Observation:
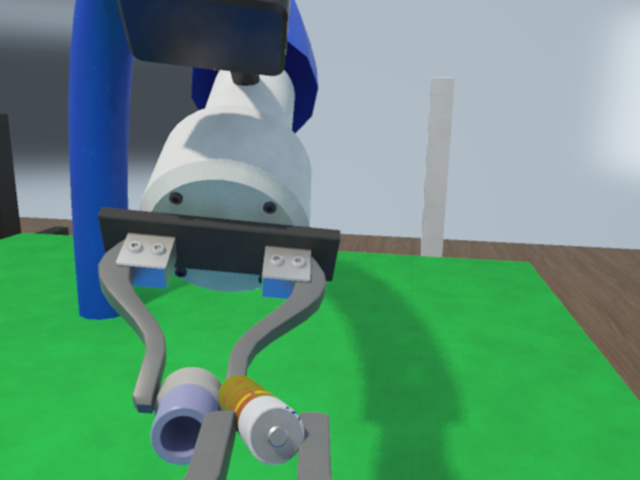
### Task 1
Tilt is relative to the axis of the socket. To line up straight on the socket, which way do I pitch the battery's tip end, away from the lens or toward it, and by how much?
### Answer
Toward the lens, 17°

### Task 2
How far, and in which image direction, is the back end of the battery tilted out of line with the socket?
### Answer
8° to the right

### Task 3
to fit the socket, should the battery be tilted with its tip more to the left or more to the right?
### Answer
right

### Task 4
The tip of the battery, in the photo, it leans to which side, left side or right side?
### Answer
left

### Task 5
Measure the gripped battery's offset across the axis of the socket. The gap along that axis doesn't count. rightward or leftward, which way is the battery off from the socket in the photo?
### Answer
rightward

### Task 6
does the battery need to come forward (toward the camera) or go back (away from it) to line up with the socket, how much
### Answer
back, 13.6 mm

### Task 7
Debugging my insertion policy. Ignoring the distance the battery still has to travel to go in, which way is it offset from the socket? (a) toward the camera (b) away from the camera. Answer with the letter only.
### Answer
a
